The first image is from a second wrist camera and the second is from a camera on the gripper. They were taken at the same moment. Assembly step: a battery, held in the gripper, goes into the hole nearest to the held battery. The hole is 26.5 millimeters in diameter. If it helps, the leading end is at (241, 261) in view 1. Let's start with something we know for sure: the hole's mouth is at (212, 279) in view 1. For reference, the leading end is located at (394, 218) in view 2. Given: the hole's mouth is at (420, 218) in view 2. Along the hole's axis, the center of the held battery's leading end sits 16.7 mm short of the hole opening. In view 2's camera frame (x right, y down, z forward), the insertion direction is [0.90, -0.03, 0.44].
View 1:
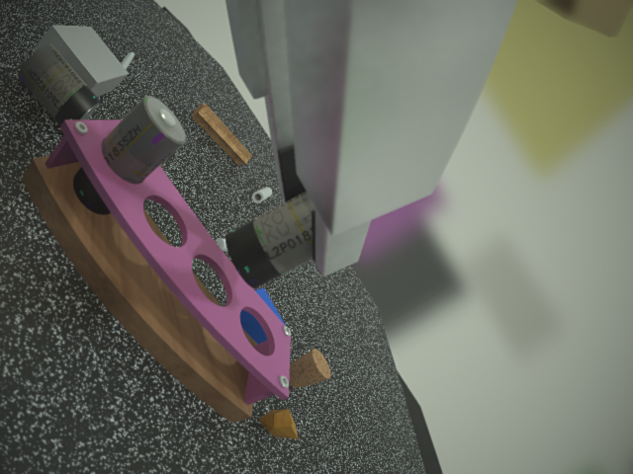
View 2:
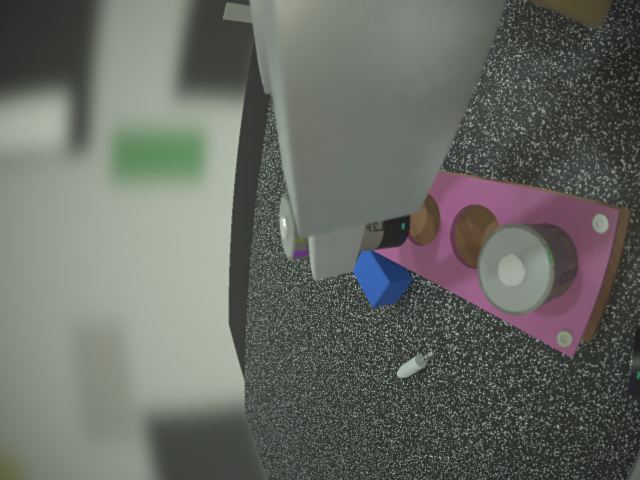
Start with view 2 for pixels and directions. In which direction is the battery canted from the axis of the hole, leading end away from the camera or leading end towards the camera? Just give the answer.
towards

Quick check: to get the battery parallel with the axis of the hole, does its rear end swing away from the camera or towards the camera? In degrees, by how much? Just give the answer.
towards, 7.4°

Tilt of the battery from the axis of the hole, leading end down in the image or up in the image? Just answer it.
up

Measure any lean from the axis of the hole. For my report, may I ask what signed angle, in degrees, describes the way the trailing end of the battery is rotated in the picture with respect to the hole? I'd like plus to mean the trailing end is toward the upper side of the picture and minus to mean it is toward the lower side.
-4.3°
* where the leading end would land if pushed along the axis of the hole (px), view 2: (420, 219)
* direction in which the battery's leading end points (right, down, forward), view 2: [0.95, -0.09, 0.31]
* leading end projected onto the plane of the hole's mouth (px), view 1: (213, 279)
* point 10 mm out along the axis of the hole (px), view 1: (229, 268)
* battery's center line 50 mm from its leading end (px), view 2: (285, 227)
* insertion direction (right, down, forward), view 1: [-0.84, 0.52, 0.14]
